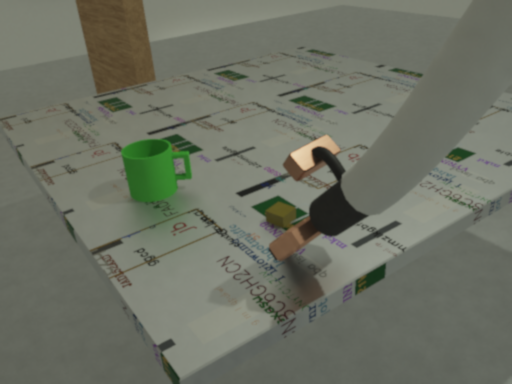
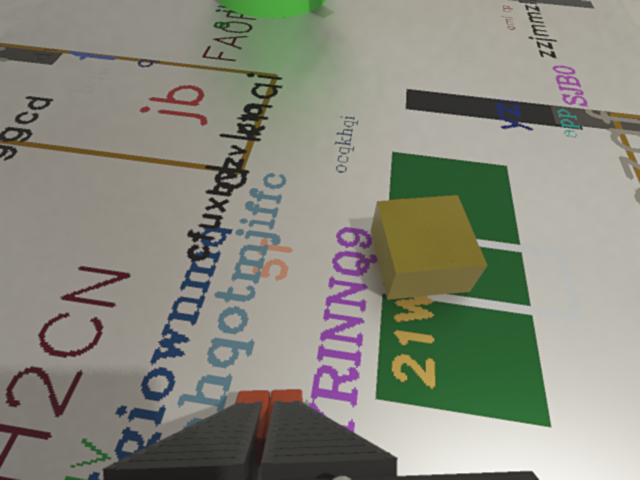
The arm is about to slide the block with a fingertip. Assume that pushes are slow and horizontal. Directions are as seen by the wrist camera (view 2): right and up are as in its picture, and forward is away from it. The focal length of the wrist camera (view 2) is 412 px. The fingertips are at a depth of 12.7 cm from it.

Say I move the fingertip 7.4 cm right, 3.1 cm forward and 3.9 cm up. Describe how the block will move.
It slides, and turns counterclockwise by about 20° (seen from above).

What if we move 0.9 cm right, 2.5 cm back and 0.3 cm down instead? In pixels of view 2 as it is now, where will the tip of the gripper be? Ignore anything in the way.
[295, 452]

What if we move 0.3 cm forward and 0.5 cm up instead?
[271, 381]
